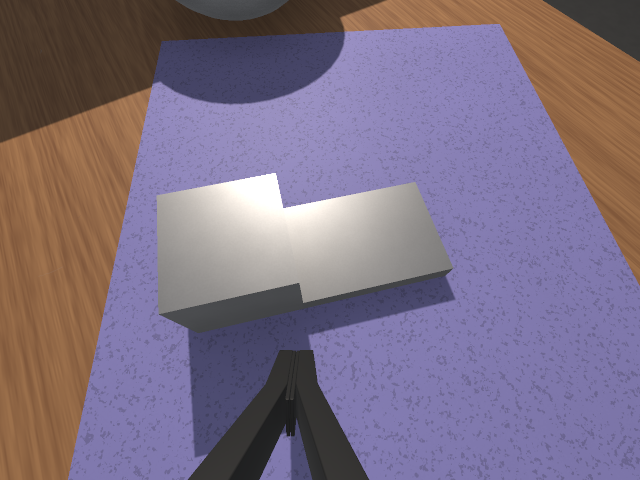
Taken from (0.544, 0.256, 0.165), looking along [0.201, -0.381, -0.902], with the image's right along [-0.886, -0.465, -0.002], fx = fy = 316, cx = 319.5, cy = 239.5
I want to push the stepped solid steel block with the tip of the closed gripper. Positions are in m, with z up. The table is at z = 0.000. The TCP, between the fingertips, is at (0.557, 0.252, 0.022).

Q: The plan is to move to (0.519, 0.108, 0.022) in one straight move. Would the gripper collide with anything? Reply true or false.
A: false

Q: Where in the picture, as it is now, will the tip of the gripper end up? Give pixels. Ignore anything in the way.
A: (479, 159)
